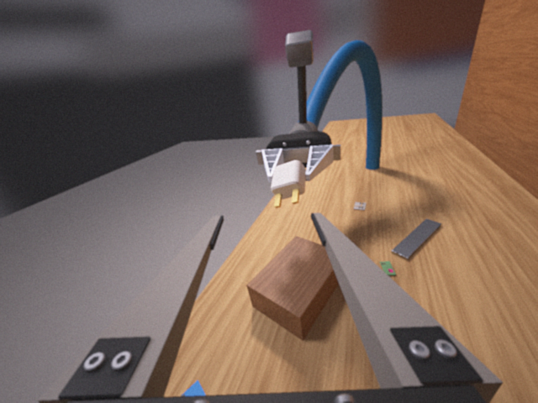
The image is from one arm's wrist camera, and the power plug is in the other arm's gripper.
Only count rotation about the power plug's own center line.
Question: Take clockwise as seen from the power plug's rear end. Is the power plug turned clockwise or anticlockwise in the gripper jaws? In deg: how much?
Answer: Clockwise, 19.2°
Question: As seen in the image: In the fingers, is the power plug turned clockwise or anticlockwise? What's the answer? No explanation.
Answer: Anticlockwise
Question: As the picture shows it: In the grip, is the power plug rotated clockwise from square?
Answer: No
